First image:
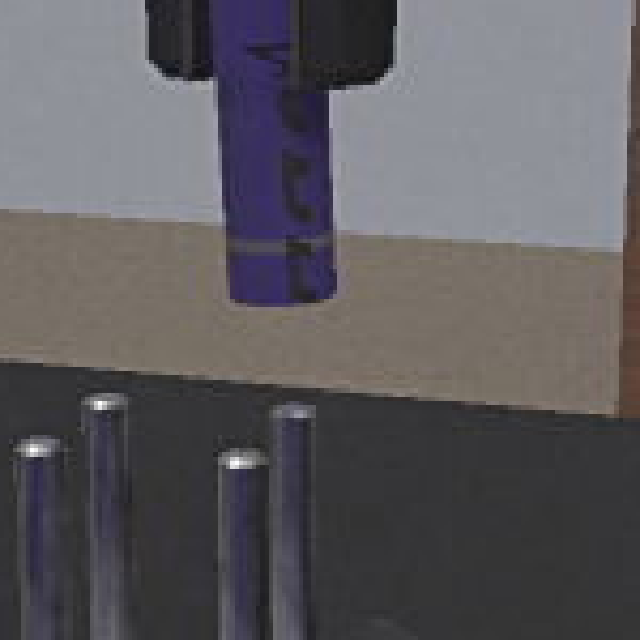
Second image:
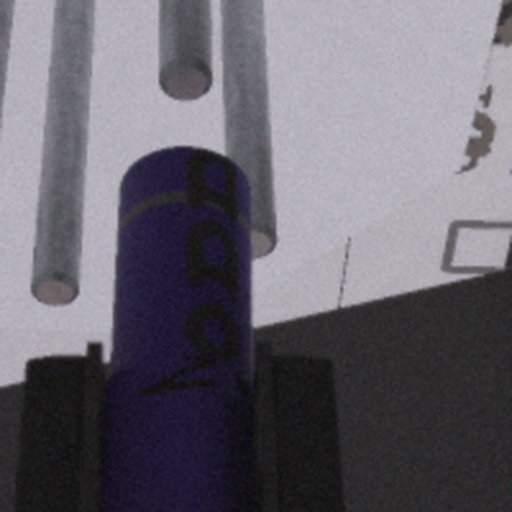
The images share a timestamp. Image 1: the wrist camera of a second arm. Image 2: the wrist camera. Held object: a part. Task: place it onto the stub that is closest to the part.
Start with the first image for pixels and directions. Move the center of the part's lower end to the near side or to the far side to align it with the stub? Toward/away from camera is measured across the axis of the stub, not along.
Far side

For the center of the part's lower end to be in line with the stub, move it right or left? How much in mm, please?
1.3 mm right

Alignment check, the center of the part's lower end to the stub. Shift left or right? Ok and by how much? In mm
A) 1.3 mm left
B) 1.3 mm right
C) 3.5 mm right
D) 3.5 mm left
B

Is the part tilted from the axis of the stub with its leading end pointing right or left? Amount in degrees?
3° right

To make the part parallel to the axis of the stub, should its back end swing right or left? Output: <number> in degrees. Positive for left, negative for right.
-3

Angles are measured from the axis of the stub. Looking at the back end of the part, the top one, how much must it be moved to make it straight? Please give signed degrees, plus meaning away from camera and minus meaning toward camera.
+3°

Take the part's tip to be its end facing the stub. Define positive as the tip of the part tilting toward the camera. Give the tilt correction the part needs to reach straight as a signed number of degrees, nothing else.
3

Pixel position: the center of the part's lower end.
[282, 295]

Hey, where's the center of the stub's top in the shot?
[294, 407]

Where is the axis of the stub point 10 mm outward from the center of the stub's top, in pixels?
[294, 318]

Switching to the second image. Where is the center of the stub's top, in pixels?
[185, 83]

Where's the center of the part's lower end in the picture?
[184, 191]

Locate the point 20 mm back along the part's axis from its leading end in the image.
[181, 363]

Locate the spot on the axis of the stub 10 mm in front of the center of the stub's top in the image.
[186, 151]

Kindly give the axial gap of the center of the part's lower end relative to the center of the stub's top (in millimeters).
13.0

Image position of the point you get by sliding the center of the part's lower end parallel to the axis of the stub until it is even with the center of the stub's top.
[184, 102]

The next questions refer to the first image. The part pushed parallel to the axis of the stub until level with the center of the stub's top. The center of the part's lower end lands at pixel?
[283, 411]
